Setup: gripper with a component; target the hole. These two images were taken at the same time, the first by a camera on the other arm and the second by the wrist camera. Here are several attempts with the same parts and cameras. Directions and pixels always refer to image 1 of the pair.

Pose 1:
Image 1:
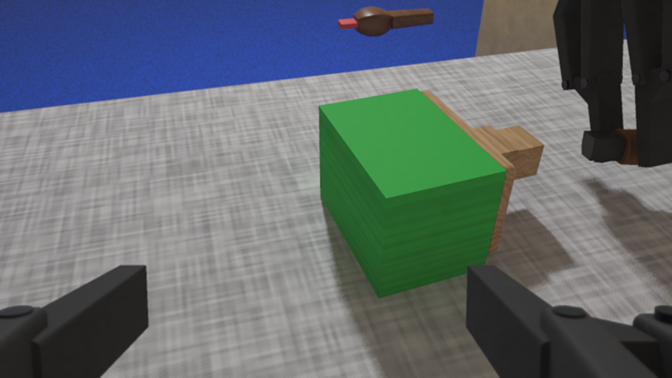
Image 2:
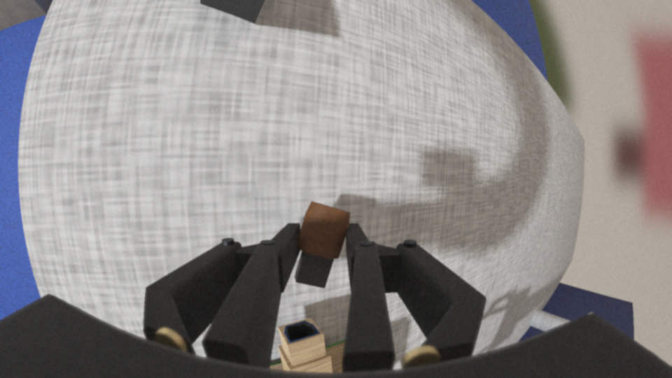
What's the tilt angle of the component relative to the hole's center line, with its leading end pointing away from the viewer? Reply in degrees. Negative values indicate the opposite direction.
17

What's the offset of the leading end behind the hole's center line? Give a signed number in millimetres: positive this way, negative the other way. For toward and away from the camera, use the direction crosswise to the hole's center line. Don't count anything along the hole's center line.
-6.0

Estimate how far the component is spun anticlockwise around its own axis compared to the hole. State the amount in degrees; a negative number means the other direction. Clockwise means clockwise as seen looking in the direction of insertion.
-15

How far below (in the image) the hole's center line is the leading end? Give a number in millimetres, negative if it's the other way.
4.5
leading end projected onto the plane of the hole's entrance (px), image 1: [537, 157]

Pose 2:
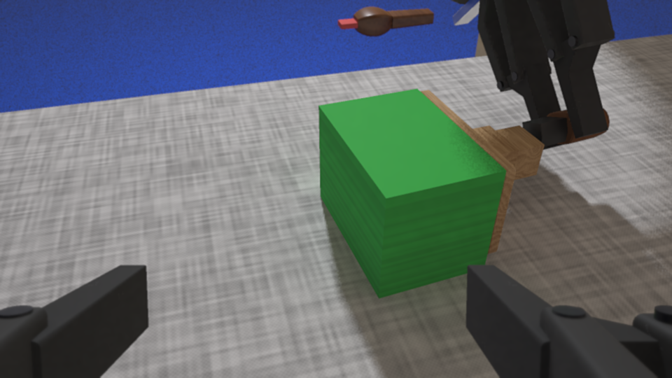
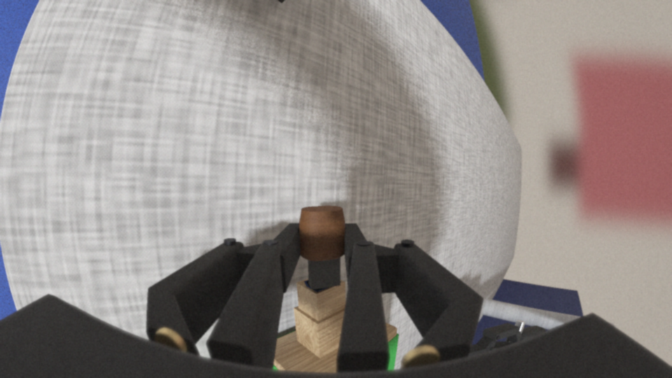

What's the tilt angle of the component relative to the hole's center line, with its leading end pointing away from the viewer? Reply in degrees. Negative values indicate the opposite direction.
1

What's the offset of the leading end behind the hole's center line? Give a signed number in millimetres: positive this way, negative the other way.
-1.1

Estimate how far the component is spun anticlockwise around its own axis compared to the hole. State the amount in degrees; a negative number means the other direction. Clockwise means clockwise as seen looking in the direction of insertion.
-25

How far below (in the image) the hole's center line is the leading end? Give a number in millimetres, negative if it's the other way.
-6.6
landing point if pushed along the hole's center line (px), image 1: [526, 136]

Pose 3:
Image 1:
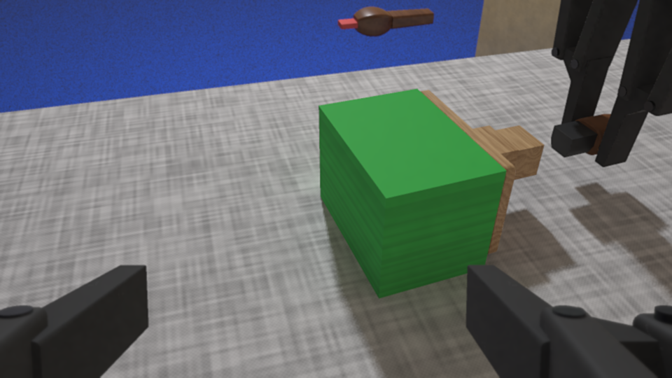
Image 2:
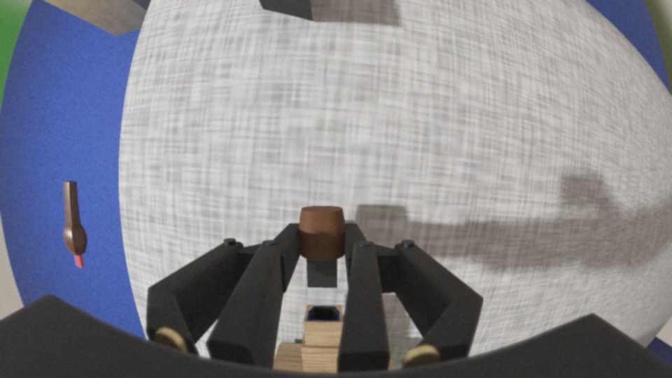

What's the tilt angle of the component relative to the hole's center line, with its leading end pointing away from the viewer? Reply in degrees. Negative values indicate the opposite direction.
0

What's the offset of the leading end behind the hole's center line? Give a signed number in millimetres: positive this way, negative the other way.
0.0

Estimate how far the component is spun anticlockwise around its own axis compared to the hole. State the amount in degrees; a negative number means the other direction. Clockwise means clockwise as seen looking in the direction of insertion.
0

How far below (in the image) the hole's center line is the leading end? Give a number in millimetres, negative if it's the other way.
0.0
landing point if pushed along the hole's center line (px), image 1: [527, 149]

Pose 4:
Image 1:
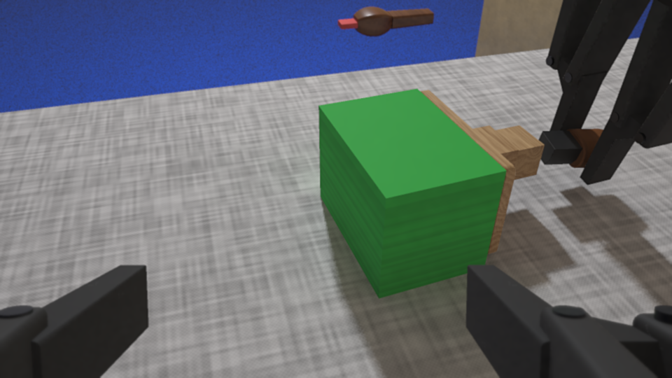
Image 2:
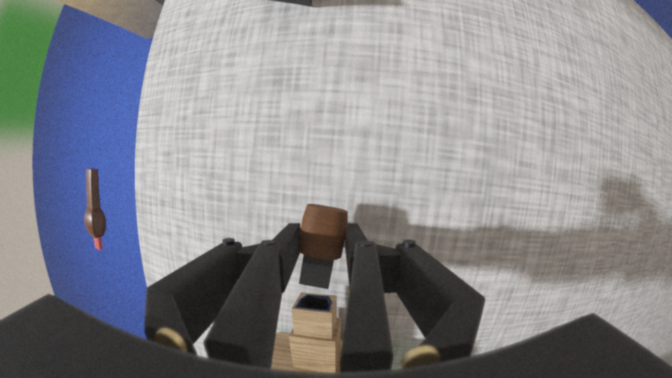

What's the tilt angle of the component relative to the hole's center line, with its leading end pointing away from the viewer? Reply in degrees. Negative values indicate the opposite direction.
4

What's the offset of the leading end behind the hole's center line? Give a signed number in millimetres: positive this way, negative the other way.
1.8

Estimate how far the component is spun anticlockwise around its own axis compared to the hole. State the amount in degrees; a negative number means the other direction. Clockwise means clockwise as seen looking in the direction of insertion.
8

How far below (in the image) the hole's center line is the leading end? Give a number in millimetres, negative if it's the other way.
1.5
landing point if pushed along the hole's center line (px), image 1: [526, 153]

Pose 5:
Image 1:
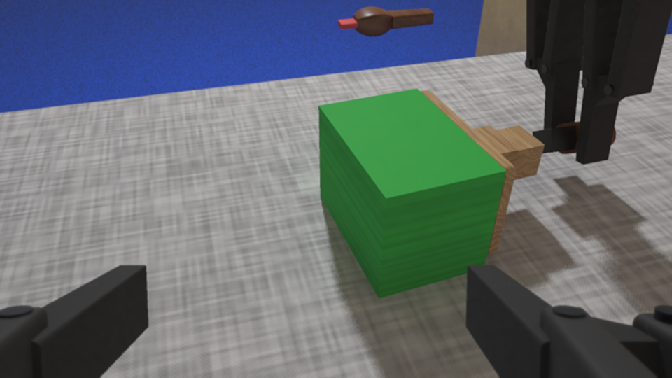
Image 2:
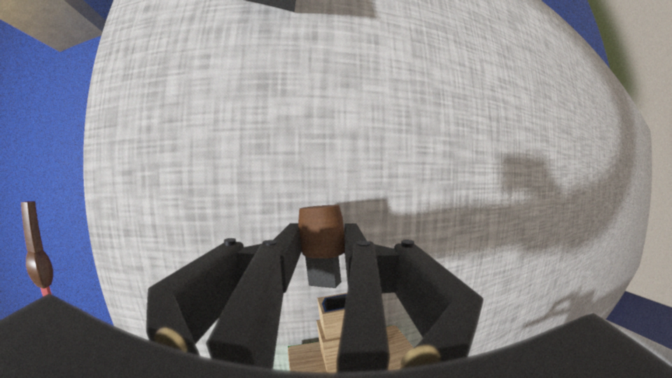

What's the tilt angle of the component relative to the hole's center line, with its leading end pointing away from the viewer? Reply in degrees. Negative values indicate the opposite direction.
-3

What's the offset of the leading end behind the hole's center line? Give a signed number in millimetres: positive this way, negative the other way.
3.7

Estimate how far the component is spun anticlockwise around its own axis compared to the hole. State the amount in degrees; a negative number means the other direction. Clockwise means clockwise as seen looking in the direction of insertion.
-35

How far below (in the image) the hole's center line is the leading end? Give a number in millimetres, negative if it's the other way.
-2.4
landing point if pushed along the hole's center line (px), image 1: [522, 146]
